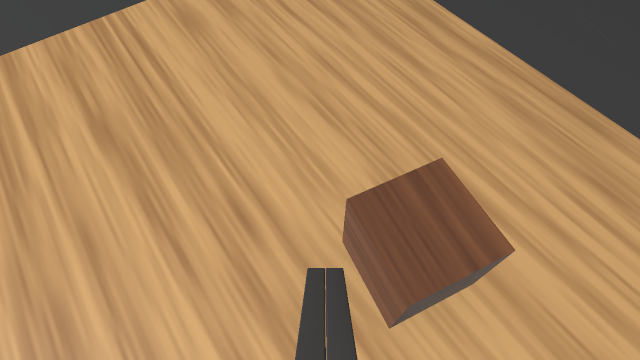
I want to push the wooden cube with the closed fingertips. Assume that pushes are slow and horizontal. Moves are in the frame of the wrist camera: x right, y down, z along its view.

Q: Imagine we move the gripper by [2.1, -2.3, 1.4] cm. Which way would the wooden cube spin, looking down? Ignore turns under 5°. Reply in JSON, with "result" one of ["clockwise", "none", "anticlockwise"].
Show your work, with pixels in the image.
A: The push goes from [325, 286] to [376, 219].
In the image, it goes mostly up.
The center of mass is at [414, 245]. Projected to the push's height, it's at [417, 240].
The push's line passes left of the center of mass.
Pushing up, left of the center of mass, turns it clockwise.
Answer: {"result": "clockwise"}

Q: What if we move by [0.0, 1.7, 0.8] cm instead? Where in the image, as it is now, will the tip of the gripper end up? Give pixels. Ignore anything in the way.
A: [325, 324]
